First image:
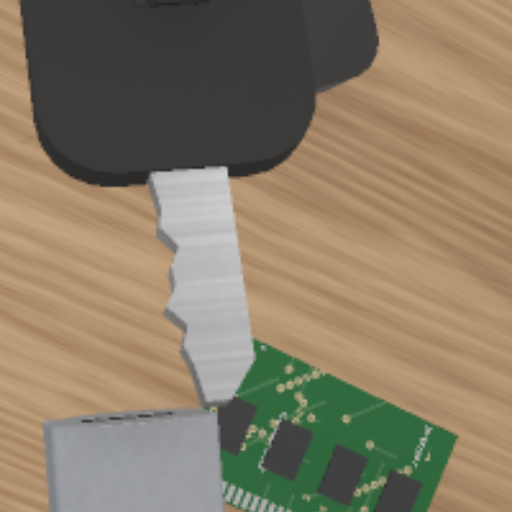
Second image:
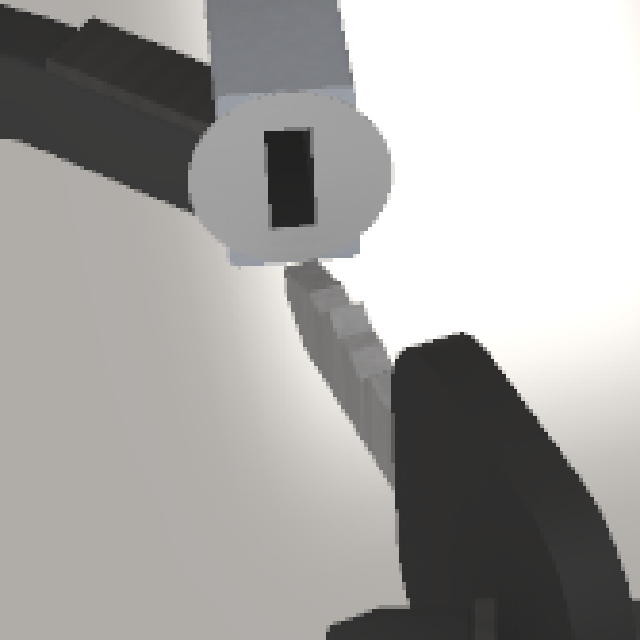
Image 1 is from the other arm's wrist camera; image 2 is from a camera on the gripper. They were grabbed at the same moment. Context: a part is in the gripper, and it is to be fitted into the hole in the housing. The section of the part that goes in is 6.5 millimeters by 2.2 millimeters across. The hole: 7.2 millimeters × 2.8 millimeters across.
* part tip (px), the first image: (216, 403)
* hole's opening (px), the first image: (127, 417)
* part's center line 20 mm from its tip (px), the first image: (182, 162)
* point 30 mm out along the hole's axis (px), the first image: (97, 22)
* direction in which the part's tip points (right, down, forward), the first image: [0.12, 0.97, -0.20]
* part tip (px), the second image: (301, 275)
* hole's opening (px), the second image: (290, 178)
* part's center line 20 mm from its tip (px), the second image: (427, 470)
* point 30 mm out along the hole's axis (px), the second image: (337, 518)
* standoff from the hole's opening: 0.5 mm
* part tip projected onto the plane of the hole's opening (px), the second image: (300, 271)
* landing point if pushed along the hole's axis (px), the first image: (217, 409)
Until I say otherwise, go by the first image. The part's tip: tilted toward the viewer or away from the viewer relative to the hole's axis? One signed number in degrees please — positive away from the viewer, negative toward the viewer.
-16
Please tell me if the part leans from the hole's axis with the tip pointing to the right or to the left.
right
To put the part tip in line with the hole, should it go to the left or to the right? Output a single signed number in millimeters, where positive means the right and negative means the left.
-6.9
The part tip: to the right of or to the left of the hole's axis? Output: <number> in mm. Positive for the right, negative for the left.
+6.9
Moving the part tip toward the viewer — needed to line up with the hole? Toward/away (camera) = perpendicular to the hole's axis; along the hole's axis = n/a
yes
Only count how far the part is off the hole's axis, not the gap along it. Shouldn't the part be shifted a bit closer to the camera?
Yes
